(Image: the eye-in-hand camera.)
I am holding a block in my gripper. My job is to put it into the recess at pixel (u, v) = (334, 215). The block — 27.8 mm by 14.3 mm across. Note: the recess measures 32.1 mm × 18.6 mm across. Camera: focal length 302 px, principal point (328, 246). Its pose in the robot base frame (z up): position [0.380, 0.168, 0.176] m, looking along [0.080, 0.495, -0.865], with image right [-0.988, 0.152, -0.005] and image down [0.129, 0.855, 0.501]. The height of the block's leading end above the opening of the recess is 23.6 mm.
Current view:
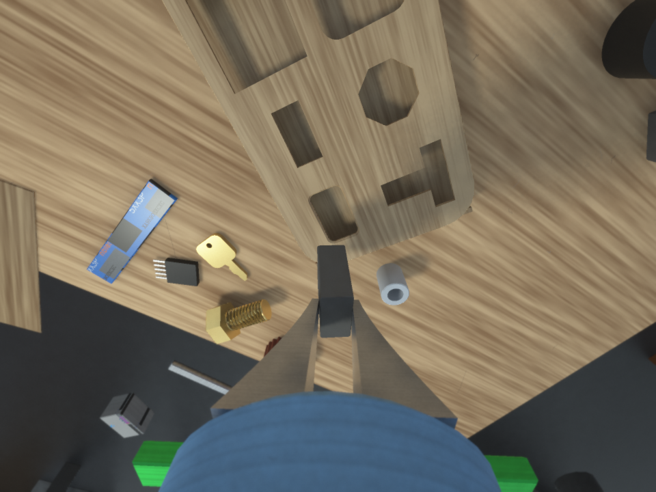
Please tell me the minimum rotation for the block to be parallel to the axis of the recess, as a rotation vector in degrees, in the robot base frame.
[8, 3, 0]

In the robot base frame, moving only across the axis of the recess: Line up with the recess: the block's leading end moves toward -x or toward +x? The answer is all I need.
-x

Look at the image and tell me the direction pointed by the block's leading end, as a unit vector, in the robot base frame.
[0.04, -0.14, -0.99]

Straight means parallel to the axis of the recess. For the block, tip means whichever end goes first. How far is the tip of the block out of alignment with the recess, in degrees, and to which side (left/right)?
3.6 degrees, left

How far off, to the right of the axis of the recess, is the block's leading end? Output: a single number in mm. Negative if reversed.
-2.7

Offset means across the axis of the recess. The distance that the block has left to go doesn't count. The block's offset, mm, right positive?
-2.7 mm

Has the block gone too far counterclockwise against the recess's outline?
No

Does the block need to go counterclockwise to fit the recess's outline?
Yes

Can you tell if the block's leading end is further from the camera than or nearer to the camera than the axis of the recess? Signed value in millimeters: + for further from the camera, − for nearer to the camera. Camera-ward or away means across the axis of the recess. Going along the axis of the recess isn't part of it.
18.2

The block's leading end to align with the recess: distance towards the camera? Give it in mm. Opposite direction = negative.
18.2

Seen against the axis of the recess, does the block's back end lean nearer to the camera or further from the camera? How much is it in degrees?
further, 7.8 degrees

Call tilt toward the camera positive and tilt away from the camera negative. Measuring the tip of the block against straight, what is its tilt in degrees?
+7.8°

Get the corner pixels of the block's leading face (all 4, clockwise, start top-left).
(317, 245), (345, 244), (342, 283), (317, 284)

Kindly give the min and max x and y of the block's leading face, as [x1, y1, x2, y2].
[317, 244, 345, 284]

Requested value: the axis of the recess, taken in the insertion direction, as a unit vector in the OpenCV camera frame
[0.00, -0.50, 0.87]

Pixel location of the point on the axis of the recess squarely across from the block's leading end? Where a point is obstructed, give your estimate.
(335, 235)

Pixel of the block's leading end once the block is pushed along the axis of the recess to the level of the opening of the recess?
(330, 243)

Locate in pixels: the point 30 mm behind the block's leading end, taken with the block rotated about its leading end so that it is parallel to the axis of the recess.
(330, 302)
